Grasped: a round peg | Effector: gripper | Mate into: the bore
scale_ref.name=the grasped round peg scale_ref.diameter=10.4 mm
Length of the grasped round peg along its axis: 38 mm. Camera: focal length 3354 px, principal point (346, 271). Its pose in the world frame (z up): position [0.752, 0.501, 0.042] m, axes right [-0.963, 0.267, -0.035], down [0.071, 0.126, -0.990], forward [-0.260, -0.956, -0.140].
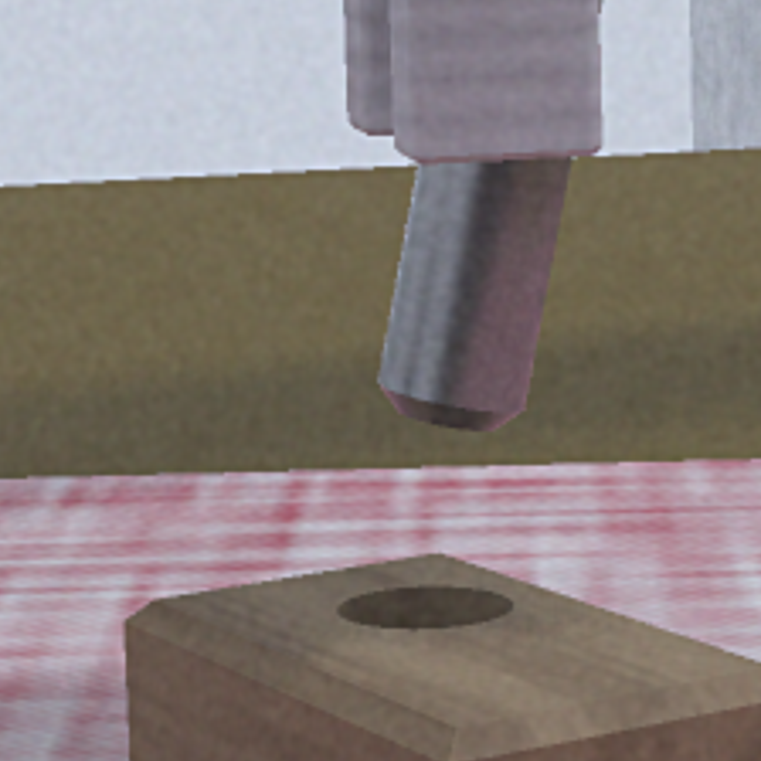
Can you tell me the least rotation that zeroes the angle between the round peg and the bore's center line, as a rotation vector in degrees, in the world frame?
[2, 12, 0]
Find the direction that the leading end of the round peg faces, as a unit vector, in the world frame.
[0.22, -0.03, -0.98]
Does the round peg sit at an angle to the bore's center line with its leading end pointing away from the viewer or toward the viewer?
Toward
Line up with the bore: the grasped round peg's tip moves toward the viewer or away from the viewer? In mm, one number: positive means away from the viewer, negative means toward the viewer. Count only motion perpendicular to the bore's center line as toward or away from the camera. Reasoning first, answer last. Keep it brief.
Leading end at (446, 419), bore at (425, 607)
Gap along the axis ≈ 13.2 mm
Pushed straight in, it lands at (452, 605)
Its miss has a component of 0.9 px away from the viewer
Scale that way ≈ 3.42 px/mm
Offset = 0.9 / 3.42 = 0.3 mm
Answer: -0.3
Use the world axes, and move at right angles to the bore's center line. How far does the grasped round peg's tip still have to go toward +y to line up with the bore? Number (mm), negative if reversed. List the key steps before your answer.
Move to the right ≈ -1.9 mm, along [-0.96, 0.29, 0.00]
Move away from the viewer ≈ -0.2 mm, along [-0.29, -0.96, 0.00]
y: -1.9 × 0.29 + -0.2 × -0.96 = -0.4 mm
Answer: -0.4
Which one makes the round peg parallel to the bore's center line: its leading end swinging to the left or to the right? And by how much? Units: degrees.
Right, 12°
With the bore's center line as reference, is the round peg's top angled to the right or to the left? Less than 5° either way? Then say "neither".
Right
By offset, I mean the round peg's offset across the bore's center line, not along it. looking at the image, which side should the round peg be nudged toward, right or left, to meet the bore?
left
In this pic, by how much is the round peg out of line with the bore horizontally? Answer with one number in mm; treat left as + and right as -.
-1.9 mm
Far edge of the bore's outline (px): (424, 586)
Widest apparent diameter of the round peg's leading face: 99 px
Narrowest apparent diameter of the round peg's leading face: 14 px
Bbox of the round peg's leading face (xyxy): [398, 408, 495, 431]
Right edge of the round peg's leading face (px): (495, 428)
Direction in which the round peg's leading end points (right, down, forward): [-0.18, 0.98, 0.11]
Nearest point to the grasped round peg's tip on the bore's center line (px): (419, 421)
